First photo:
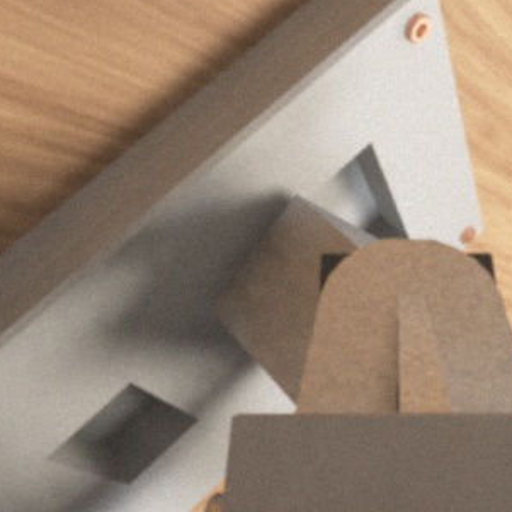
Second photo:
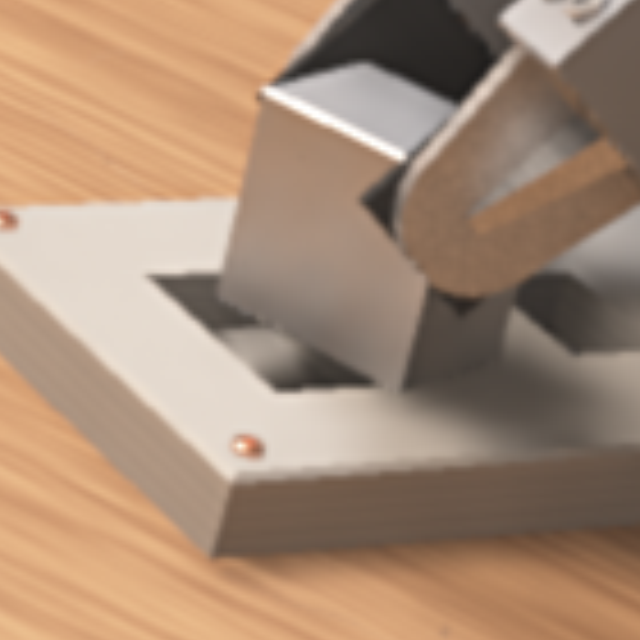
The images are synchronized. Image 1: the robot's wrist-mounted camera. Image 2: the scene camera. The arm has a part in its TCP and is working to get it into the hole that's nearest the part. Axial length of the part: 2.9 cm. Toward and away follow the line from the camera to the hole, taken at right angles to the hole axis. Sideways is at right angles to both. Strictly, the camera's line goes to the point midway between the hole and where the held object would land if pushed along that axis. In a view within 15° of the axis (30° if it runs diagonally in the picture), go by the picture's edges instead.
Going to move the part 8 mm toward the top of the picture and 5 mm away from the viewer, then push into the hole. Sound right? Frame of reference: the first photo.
Not yet. Twist the part 18° clockwise, as seen from its back end. Then make that move, and slide it straight in.
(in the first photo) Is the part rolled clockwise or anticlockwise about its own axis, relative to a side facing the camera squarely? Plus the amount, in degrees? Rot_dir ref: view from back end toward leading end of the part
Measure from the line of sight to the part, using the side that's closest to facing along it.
12° anticlockwise
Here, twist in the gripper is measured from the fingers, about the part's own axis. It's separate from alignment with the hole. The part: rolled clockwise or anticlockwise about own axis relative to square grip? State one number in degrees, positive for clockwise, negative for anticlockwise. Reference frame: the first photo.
-32
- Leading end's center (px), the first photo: [305, 270]
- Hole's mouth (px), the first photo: [345, 239]
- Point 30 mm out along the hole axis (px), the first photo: [476, 359]
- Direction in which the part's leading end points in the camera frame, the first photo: [-0.66, -0.56, 0.50]
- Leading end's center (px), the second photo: [355, 329]
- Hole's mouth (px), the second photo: [281, 329]
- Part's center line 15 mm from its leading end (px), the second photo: [382, 222]
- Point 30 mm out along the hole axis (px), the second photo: [341, 115]
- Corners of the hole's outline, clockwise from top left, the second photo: [144, 275], [286, 268], [420, 384], [275, 393]
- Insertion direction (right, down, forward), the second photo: [-0.18, 0.86, 0.48]
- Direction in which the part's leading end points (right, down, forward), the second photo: [-0.15, 0.87, 0.47]
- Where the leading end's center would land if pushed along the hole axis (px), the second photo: [352, 339]
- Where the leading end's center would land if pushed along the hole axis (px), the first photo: [300, 265]
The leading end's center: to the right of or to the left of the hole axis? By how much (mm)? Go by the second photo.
9 mm right
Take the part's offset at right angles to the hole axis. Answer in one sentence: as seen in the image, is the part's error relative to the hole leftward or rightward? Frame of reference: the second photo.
Its error is rightward.
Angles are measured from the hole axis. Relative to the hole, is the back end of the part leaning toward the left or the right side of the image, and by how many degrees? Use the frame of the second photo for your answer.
Toward the left side, 2 degrees
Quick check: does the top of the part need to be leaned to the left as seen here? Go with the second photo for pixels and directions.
No.
